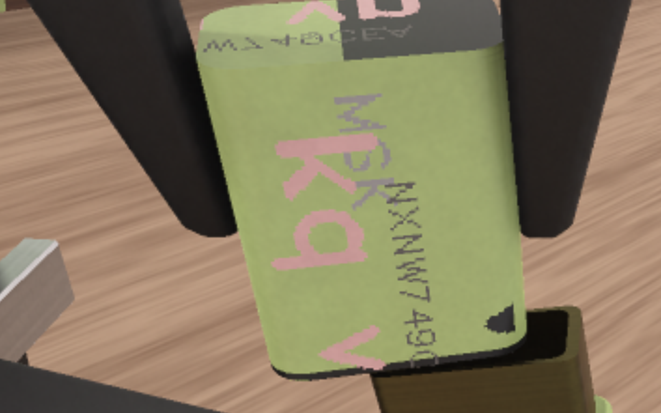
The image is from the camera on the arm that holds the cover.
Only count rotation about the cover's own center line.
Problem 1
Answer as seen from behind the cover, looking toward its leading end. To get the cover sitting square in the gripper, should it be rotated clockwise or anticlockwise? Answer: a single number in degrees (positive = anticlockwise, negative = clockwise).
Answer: -13
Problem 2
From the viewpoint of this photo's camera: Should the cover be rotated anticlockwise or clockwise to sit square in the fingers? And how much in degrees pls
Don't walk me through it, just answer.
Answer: 13 degrees clockwise
